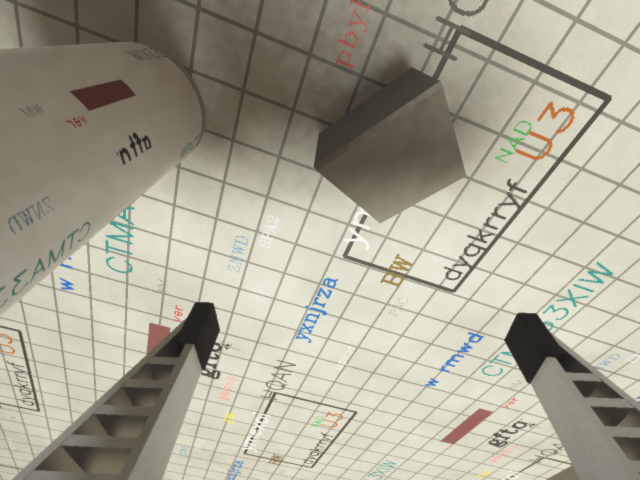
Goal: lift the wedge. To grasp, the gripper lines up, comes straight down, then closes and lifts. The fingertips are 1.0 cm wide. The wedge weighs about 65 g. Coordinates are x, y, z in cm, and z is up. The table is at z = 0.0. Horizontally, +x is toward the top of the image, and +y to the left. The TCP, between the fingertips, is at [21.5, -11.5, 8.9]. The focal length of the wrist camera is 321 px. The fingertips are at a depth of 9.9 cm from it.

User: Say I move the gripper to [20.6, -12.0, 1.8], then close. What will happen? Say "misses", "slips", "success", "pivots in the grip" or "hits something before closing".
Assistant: misses
